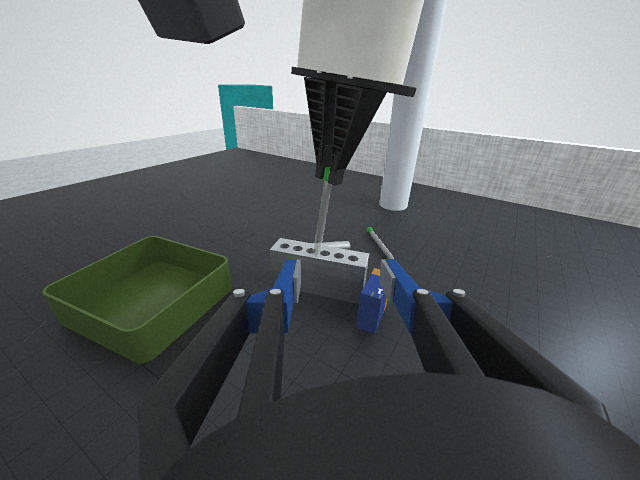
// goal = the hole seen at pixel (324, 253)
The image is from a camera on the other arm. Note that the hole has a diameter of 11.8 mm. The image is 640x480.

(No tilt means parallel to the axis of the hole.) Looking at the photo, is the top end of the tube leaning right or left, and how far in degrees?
Right, 6.4°
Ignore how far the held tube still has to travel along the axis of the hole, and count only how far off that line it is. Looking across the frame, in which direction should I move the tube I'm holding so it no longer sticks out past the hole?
To the right.
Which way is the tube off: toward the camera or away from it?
Toward the camera, 6.8 mm.
